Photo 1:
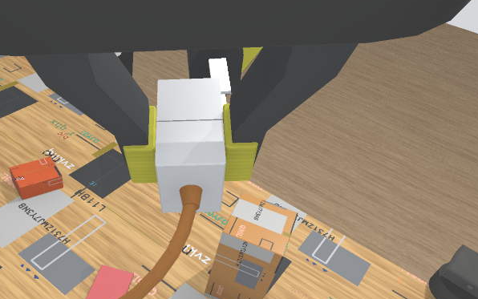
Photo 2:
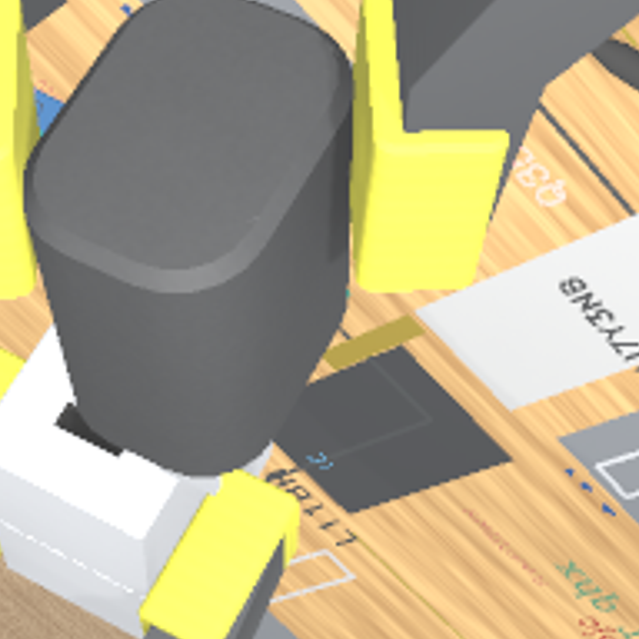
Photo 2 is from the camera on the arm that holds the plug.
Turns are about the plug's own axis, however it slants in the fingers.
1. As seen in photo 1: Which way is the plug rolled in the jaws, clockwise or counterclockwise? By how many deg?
counterclockwise, 30°
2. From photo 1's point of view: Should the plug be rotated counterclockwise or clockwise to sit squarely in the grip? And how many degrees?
clockwise, 30°
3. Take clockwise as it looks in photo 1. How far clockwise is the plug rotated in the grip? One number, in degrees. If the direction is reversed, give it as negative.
-30
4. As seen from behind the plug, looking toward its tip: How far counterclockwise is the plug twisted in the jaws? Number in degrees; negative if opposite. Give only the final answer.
-30
